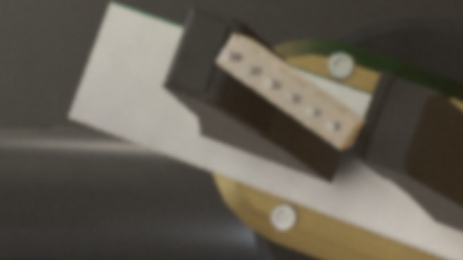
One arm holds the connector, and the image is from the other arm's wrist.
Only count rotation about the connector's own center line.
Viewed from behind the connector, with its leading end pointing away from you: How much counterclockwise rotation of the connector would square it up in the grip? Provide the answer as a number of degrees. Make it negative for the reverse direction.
-15
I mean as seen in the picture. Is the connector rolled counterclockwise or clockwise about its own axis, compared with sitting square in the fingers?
clockwise
